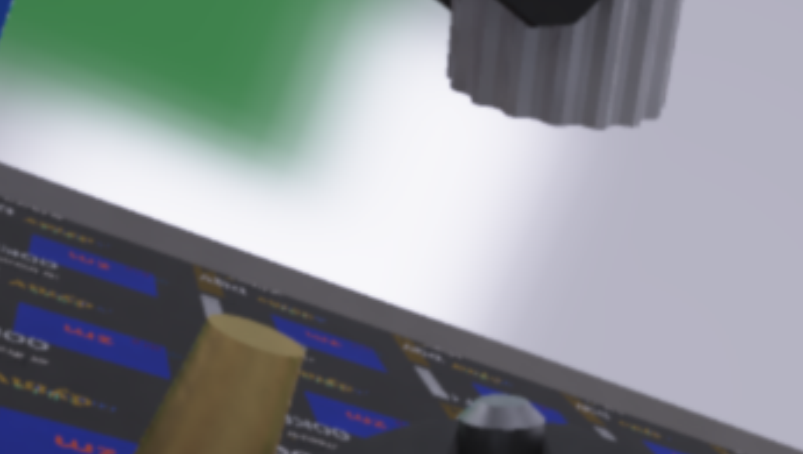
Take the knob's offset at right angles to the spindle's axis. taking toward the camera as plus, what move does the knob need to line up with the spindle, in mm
-2 mm

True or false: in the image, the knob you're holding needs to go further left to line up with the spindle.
True

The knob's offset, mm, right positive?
3 mm

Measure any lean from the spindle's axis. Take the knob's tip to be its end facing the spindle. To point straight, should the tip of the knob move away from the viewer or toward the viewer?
toward

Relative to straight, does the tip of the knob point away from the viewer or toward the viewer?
away

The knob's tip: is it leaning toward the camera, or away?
away

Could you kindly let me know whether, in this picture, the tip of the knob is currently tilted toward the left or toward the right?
The tip is tilted toward the left.

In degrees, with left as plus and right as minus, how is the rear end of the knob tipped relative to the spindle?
-4°
